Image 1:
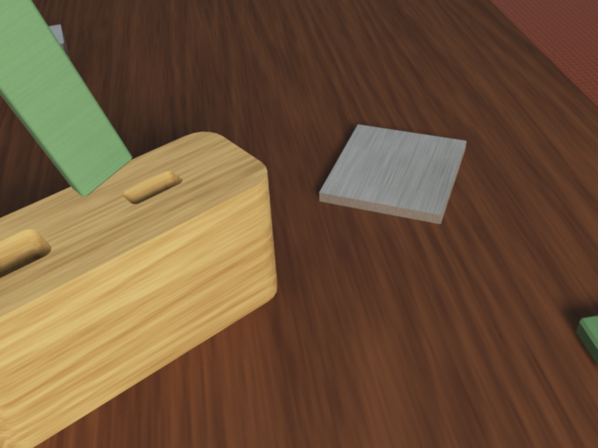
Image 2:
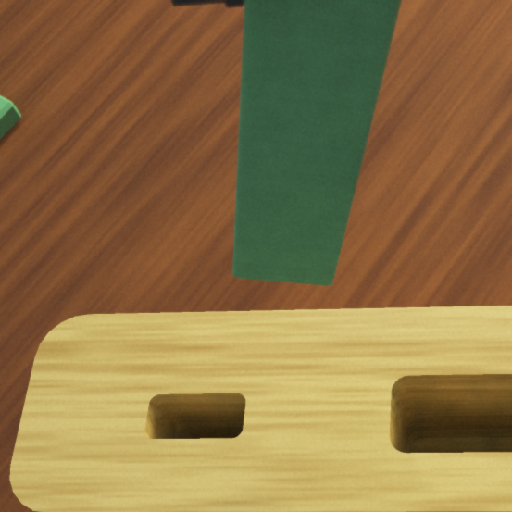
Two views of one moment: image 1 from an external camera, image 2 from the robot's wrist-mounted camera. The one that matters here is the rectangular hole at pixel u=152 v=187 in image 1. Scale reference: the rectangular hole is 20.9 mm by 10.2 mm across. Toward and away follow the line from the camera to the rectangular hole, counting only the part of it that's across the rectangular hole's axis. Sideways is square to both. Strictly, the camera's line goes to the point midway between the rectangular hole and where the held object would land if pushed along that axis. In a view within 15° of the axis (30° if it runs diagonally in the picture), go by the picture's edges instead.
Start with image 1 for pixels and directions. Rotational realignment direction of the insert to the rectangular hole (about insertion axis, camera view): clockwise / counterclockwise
clockwise
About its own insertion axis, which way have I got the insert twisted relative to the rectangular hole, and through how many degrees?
Counterclockwise, through 2 degrees.
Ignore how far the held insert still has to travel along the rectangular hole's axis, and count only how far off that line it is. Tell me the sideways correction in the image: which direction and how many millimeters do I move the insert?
Right, 14 mm
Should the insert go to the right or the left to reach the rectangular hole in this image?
The right
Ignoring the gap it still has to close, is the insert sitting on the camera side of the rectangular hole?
Yes
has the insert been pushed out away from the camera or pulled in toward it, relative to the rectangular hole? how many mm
pulled in toward the camera, 27 mm
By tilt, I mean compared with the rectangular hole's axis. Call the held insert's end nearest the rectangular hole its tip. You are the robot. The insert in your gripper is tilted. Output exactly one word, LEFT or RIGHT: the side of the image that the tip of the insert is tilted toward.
RIGHT
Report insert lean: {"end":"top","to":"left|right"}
{"end":"top","to":"left"}
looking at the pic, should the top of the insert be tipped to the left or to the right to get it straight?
right
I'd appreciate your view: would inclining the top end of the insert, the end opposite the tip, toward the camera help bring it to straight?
No
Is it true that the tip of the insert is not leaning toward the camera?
Yes
